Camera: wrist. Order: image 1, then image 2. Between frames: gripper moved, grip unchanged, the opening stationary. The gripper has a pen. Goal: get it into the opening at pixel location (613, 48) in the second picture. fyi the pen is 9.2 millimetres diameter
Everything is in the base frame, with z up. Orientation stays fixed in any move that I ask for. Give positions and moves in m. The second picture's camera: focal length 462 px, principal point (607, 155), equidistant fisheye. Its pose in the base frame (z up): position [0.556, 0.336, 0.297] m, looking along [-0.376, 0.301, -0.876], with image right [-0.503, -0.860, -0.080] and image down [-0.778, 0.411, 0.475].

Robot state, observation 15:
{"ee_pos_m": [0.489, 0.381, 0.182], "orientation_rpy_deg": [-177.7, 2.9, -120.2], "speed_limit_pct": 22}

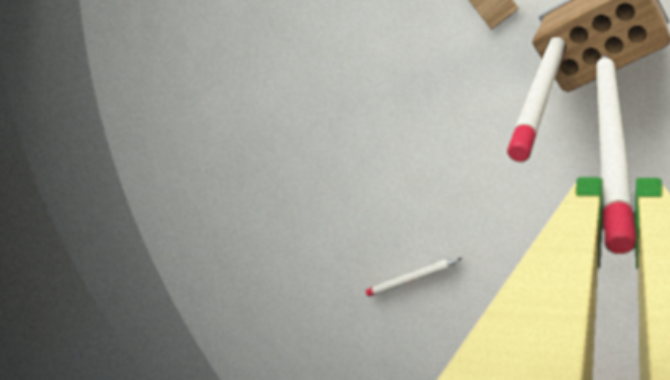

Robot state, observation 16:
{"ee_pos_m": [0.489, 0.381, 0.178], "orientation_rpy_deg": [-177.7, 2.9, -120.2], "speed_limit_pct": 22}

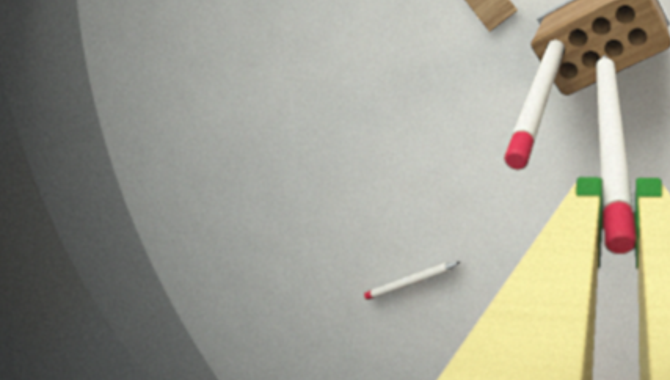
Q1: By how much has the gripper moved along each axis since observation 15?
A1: [0.000, 0.000, -0.004]

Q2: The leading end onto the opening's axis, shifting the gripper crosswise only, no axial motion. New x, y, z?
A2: [0.488, 0.376, 0.178]

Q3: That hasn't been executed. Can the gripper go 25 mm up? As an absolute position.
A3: [0.489, 0.381, 0.203]
